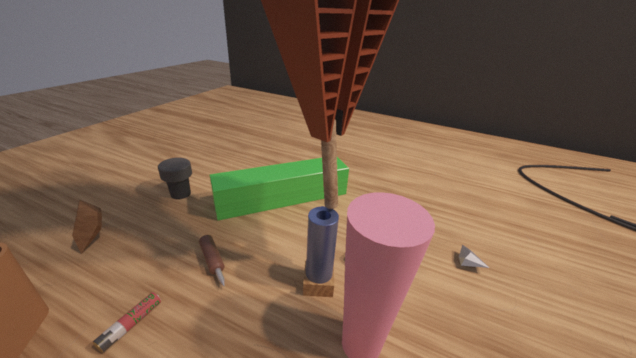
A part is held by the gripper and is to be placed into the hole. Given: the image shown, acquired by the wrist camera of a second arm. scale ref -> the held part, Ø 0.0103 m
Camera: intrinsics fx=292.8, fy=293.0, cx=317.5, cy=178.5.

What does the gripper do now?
Tilt the part's upper end 7° right and 4° toward the camera, pivoting on its tip. Shift the part 5 mm left and 8 mm toward the camera. Then slide it straight in.
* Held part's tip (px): (331, 206)
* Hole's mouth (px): (323, 215)
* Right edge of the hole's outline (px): (331, 215)
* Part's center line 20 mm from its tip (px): (330, 182)
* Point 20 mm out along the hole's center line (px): (325, 192)
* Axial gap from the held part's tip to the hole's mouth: 2 mm
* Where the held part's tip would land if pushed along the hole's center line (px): (331, 208)
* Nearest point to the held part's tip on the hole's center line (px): (323, 212)
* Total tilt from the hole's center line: 8°
